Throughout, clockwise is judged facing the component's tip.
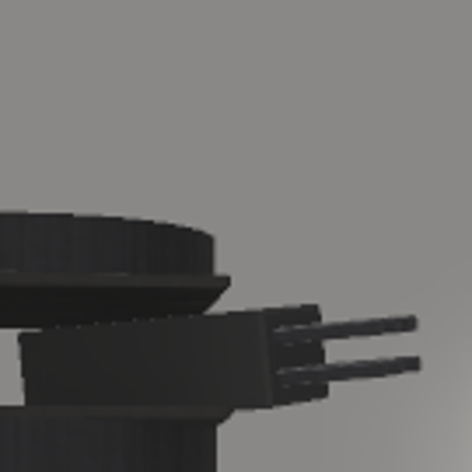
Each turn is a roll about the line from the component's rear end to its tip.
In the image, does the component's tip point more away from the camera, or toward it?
toward
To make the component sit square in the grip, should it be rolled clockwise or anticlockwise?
clockwise
